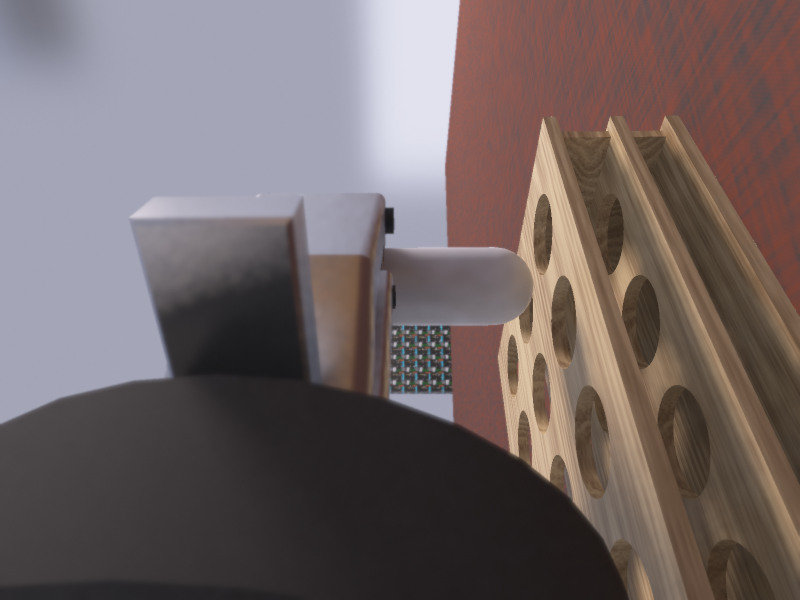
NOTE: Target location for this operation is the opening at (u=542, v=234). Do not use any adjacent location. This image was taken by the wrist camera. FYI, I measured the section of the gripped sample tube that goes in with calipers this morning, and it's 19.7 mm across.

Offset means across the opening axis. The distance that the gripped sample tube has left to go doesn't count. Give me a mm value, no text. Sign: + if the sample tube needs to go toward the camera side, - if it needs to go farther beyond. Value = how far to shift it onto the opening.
-17.9

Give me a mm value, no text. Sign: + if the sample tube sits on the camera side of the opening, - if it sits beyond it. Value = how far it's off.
17.9

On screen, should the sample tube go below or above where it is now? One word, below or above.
above

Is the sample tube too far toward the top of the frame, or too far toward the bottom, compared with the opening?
Too far toward the bottom

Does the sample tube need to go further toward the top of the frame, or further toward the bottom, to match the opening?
Further toward the top
